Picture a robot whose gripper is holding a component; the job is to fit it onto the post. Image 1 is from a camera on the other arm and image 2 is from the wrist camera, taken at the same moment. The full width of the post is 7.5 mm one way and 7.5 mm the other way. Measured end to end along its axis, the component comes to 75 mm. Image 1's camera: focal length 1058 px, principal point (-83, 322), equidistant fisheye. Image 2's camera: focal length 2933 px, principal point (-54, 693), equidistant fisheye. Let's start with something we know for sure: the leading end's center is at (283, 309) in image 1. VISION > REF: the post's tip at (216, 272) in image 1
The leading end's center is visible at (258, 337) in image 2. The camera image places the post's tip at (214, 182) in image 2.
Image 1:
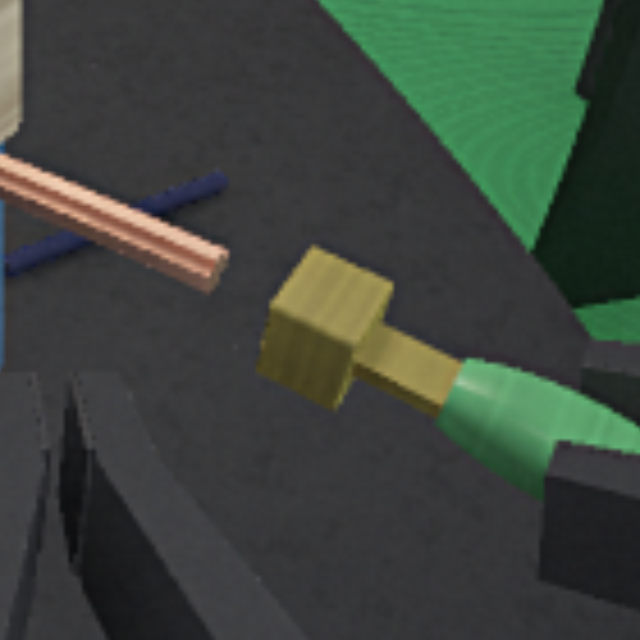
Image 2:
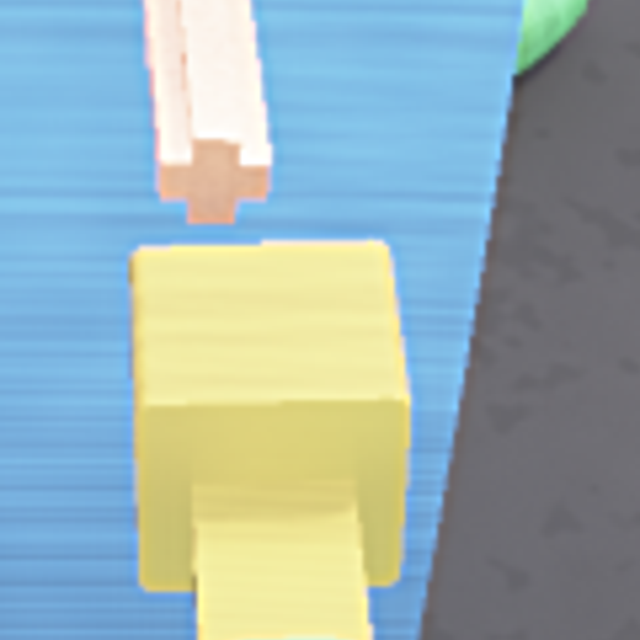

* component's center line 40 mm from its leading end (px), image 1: (500, 416)
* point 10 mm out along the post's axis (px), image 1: (270, 296)
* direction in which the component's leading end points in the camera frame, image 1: [-0.77, -0.42, 0.48]
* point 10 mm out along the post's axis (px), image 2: (224, 278)
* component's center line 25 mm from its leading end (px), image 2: (281, 617)
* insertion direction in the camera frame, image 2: [0.00, -0.76, 0.65]
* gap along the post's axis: 12.0 mm
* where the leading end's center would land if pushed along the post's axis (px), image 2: (245, 220)
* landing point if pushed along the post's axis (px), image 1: (220, 279)
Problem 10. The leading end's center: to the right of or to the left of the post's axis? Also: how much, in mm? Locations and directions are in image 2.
right, 1.8 mm
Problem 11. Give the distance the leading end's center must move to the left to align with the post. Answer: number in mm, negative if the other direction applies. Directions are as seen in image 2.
1.8
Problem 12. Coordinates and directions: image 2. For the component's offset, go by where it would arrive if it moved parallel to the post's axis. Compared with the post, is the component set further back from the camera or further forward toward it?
Further back
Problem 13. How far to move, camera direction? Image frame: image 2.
3.8 mm toward the camera.
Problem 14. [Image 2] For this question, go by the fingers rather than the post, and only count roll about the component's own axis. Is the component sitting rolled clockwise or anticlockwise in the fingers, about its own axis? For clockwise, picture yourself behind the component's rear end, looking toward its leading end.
anticlockwise
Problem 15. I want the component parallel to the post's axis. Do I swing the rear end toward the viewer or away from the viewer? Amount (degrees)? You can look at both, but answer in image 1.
away, 1 deg
